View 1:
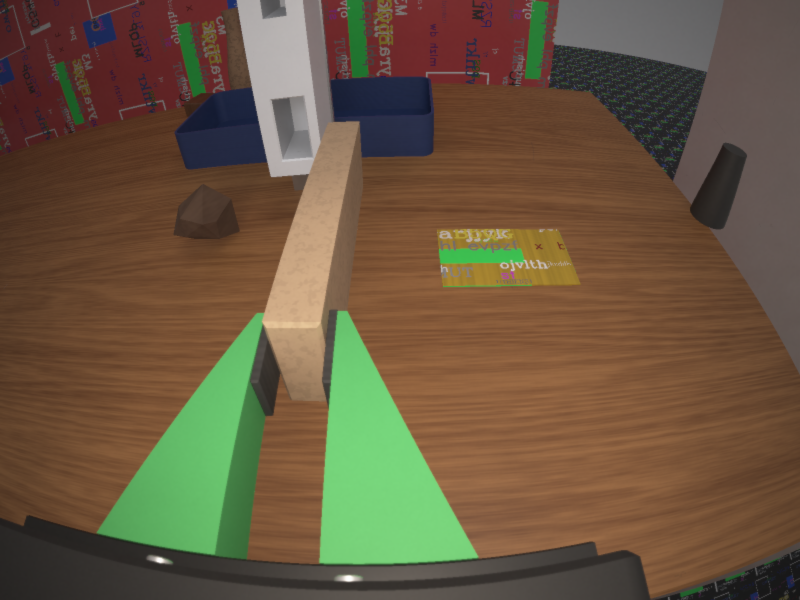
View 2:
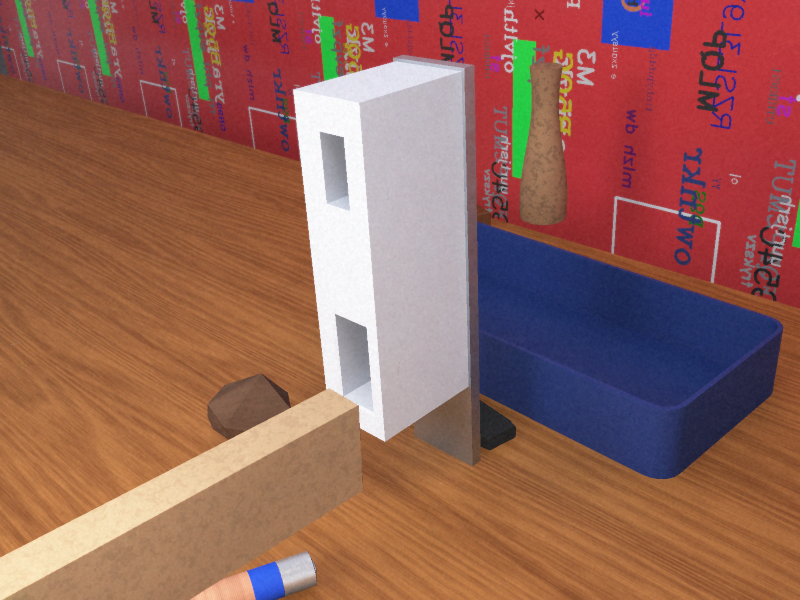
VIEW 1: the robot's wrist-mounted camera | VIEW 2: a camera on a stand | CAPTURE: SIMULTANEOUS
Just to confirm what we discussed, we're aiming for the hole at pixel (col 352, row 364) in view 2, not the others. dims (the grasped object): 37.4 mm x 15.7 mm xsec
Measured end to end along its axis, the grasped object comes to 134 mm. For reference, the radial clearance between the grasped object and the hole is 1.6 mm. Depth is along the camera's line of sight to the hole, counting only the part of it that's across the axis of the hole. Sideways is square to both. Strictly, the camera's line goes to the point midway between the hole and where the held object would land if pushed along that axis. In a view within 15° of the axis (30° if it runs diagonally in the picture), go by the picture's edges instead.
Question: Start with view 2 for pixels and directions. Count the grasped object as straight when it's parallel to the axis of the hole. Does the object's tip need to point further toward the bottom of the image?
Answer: No
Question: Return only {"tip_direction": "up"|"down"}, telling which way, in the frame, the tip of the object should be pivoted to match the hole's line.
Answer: {"tip_direction": "up"}
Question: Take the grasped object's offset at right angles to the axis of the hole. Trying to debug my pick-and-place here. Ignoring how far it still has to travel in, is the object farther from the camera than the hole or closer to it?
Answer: Closer
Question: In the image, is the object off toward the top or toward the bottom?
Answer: Bottom
